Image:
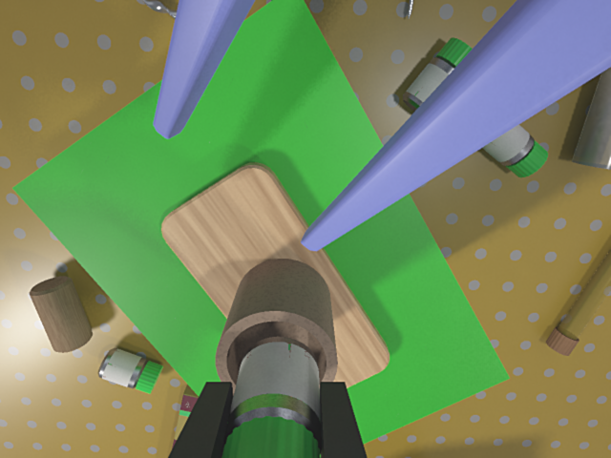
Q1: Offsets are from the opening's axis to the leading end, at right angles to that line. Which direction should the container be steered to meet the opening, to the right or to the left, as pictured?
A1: It should be steered to the left.
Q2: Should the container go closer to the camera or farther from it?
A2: Farther
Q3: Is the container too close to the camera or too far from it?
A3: Too close
